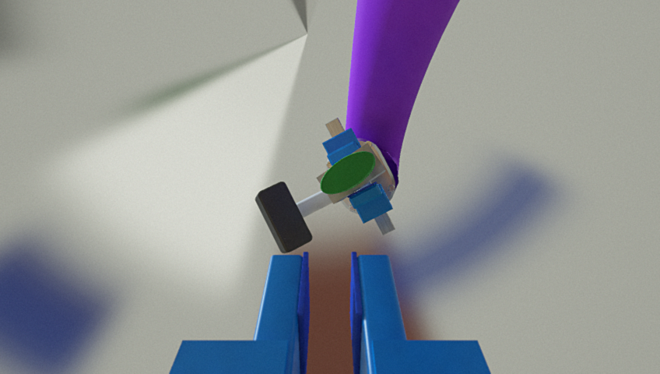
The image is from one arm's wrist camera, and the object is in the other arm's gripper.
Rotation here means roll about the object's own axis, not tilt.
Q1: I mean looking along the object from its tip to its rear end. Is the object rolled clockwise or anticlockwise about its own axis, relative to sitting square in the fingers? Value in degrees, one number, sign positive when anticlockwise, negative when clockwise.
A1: 6.5

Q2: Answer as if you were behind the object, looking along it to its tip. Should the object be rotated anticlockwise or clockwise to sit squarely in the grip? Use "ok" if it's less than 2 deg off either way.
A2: Anticlockwise

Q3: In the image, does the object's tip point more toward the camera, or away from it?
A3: Toward
